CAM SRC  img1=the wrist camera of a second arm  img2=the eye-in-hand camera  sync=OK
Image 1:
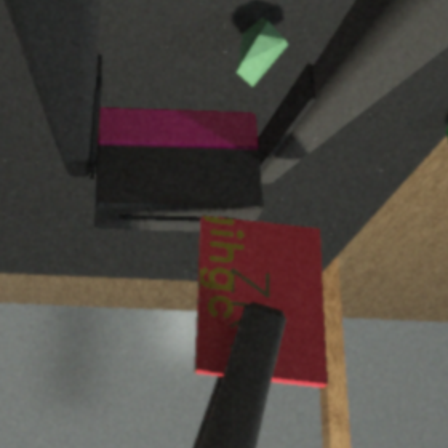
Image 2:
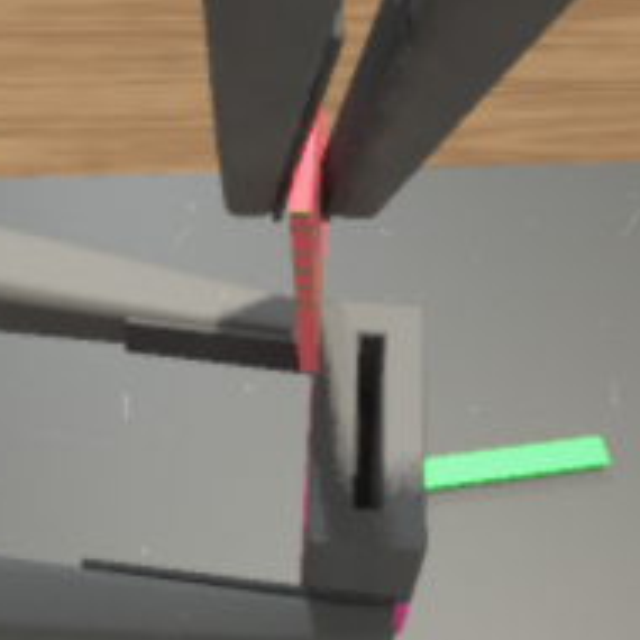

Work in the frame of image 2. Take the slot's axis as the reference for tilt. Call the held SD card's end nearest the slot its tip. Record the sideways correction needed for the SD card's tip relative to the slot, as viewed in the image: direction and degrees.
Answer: Left, 4°

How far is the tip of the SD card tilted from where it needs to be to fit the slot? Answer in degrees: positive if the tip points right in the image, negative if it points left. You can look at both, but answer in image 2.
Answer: +4°

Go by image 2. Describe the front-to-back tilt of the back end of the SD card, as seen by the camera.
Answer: Leaning toward the camera

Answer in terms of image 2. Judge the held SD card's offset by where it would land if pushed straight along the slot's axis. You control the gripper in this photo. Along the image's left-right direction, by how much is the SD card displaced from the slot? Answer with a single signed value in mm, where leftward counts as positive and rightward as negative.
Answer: +8.8 mm

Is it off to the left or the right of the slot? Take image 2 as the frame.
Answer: left

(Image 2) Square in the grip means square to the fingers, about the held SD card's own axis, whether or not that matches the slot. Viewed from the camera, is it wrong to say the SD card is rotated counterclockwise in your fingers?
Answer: Yes

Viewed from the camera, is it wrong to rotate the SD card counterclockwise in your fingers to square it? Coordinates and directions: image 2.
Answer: No

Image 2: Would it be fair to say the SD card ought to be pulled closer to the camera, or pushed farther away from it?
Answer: pulled
